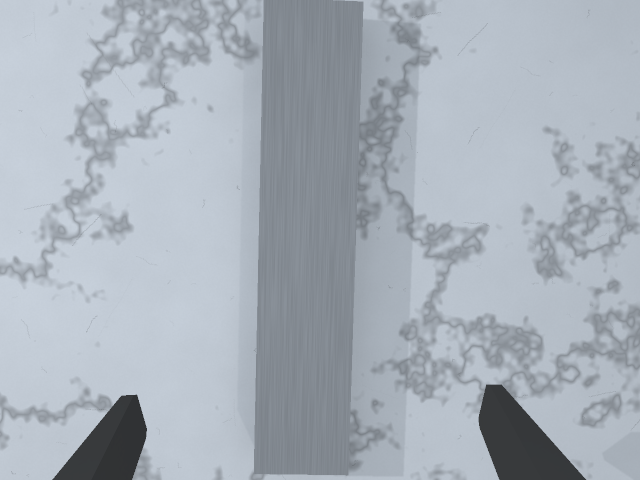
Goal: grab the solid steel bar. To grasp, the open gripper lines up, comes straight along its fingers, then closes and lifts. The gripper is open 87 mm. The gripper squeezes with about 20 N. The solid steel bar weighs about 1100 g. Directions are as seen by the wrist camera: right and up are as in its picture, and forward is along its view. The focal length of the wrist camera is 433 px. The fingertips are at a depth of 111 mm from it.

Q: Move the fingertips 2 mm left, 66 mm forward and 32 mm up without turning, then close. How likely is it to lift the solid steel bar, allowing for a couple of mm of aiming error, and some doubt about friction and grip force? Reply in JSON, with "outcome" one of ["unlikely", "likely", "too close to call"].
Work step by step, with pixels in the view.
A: Open fingertips: [204, 267] and [417, 262]
Their height above the table: 27 mm
Way in: clear.
Between the pads: nothing. They close 8 mm short of it.
Answer: {"outcome": "unlikely"}

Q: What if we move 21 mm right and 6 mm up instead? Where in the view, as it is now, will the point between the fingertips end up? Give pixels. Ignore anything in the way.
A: [396, 384]

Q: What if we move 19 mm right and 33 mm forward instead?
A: [372, 368]
